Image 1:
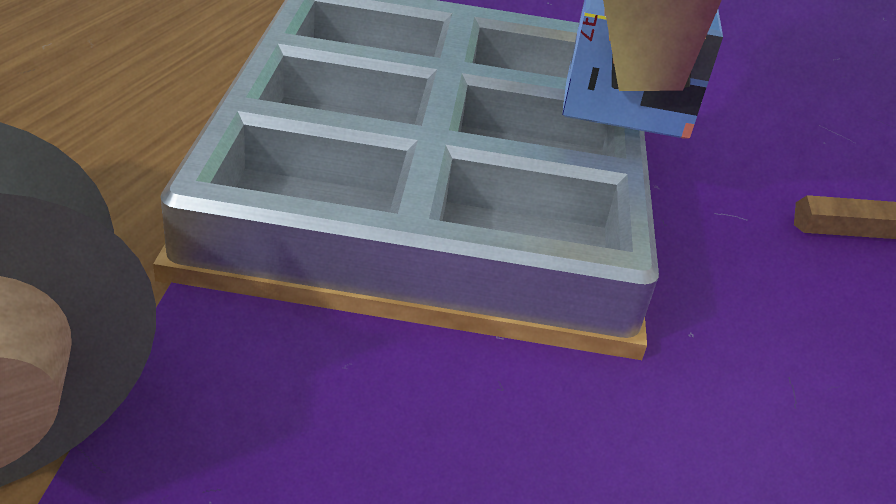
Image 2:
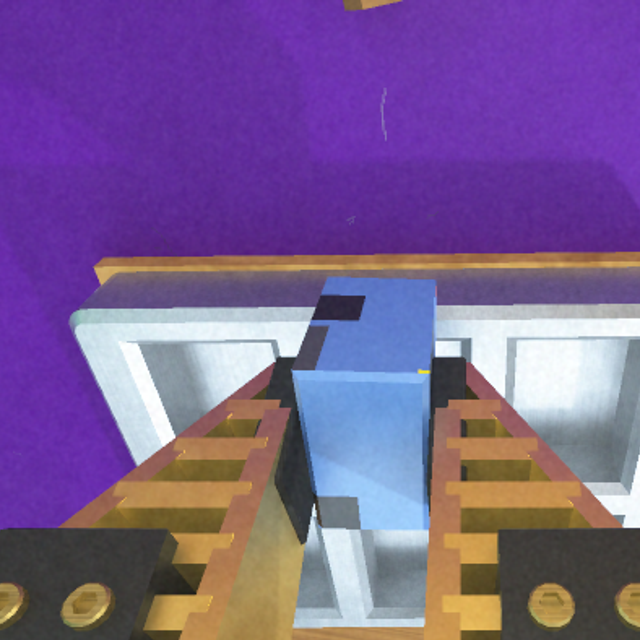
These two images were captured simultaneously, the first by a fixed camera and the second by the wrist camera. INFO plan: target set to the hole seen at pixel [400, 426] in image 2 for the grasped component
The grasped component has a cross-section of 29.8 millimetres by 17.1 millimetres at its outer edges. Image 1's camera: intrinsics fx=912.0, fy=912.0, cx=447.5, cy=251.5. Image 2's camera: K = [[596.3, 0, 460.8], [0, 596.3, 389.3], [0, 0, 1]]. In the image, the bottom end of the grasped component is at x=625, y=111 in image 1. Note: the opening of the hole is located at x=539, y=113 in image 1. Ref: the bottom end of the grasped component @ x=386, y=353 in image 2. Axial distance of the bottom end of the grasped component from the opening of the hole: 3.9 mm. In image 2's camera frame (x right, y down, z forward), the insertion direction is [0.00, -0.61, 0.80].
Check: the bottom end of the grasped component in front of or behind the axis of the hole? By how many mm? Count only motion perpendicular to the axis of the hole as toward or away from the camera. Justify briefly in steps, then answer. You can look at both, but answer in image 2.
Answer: Image 2: leading end at x=386, y=353, hole at x=400, y=426
Image 1: leading end at x=625, y=111, hole at x=539, y=113
Let g be the gap along the axis, d the offset away from image 2's camera, and s the offset to the right in image 2
s ≈ -4.4 mm
In image 2 it looks -12.2 mm out along the axis: 0.66 g + 0.75 d + 0.02 s = -12.2
In image 1 it looks 19.9 mm across the axis (right is positive): -0.99 d - 0.13 s = 19.9
Solving: g = 3.8 mm, d = -19.5 mm
Answer: in front, 19.5 mm
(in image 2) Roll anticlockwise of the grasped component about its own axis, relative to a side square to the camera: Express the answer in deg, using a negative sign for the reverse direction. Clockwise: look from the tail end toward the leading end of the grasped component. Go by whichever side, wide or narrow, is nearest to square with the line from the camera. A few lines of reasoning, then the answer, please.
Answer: Across its leading end, its midline runs from x=342, y=352 to x=430, y=354
Square to the camera, that would run from x=342, y=345 to x=429, y=361
So it's rolled about 11° anticlockwise
Answer: 11
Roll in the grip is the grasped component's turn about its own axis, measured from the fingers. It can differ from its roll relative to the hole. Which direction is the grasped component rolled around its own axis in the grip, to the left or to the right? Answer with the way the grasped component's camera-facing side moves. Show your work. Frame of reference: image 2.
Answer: Across its leading end, its midline runs from x=342, y=352 to x=430, y=354
Square in the fingers, that would run from x=342, y=353 to x=430, y=353
So it's rolled about 2° to the right
Answer: right
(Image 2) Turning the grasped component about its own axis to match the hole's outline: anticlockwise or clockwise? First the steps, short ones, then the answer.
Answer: Across its leading end, its midline runs from x=342, y=352 to x=430, y=354
Matched to the hole, that would run from x=342, y=354 to x=430, y=353
So it's rolled about 2° clockwise
Answer: anticlockwise
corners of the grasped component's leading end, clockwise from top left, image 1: x=568, y=86, x=682, y=106, x=684, y=138, x=565, y=116
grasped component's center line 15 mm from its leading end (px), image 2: x=377, y=408
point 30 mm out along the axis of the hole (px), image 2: x=384, y=549
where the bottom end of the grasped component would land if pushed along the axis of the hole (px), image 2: x=388, y=341
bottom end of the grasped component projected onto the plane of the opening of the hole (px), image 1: x=621, y=125
